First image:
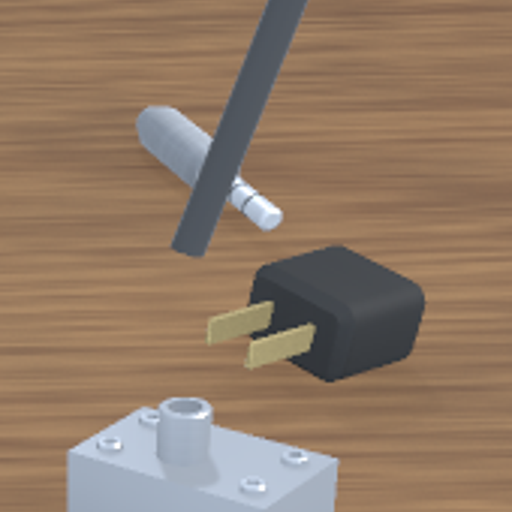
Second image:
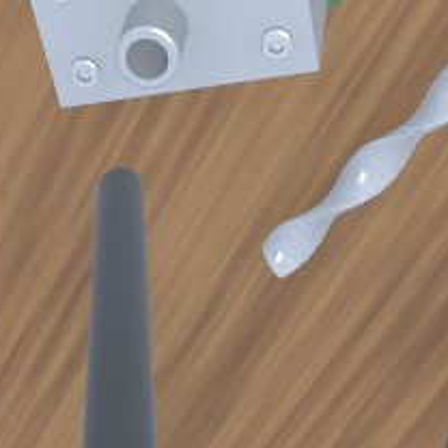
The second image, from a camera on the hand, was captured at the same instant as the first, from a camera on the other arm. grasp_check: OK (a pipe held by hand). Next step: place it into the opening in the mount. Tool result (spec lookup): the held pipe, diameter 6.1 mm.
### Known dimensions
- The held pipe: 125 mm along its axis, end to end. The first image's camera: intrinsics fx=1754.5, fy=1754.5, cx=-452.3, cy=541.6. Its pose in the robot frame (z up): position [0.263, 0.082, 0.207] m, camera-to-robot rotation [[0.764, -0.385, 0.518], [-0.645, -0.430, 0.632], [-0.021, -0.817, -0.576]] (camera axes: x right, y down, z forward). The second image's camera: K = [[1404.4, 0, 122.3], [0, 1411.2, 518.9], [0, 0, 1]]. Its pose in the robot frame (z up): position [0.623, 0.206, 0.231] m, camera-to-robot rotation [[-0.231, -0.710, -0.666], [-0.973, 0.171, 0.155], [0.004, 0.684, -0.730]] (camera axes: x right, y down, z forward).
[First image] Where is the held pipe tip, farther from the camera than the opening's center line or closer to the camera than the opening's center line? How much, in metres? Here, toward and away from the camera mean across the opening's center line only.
closer, 0.002 m

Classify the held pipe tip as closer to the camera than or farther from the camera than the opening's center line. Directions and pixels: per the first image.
closer

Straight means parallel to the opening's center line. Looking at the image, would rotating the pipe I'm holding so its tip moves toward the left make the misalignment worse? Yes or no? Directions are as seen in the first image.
Yes

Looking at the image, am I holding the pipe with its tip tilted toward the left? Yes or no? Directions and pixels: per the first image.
Yes
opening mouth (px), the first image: (185, 406)
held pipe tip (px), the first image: (186, 251)
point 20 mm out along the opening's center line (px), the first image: (189, 305)
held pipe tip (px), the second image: (120, 190)
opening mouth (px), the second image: (147, 59)
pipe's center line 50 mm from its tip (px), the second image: (119, 324)
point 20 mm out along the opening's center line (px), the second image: (125, 130)
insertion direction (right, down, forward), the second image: [0.15, -0.70, 0.69]
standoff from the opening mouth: 0.031 m
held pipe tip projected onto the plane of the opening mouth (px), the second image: (153, 74)
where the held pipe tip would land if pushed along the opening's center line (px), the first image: (179, 411)

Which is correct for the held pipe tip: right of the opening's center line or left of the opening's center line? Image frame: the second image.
right

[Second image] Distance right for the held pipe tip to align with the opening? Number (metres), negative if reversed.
-0.002

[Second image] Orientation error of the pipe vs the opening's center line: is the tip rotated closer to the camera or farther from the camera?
farther

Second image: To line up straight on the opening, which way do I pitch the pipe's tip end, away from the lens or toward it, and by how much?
Toward the lens, 19°
